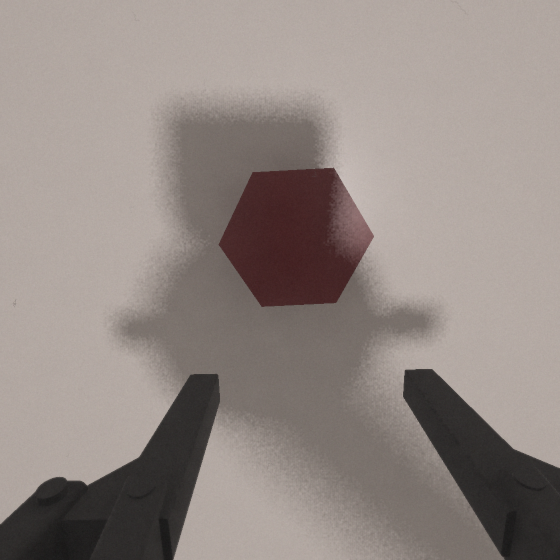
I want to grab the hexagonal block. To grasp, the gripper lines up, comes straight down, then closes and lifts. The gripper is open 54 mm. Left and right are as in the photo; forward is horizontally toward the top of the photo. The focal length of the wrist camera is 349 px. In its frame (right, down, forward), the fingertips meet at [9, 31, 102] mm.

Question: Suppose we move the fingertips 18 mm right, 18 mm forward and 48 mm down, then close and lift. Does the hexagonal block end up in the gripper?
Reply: No.

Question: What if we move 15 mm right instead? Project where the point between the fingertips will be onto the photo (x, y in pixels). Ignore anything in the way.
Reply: [360, 385]

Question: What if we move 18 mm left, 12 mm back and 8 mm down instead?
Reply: [251, 407]
